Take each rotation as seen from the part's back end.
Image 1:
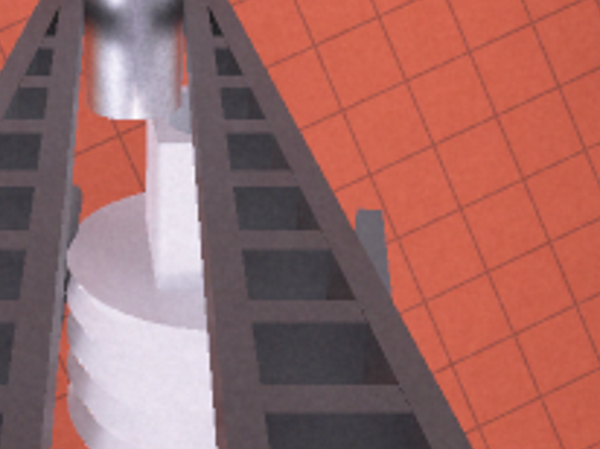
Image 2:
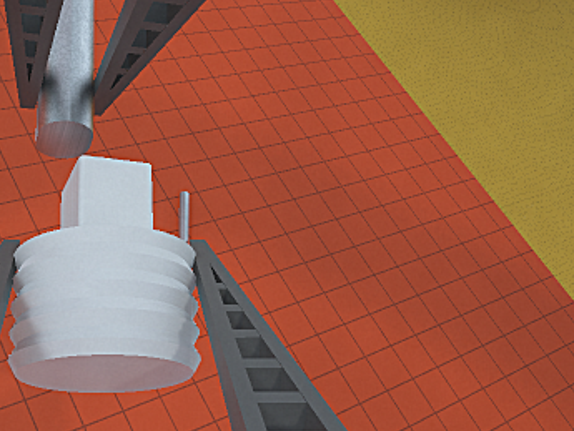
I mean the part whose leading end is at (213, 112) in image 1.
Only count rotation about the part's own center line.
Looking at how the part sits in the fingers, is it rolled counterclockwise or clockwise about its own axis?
clockwise

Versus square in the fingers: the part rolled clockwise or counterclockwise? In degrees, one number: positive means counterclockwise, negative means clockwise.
-15
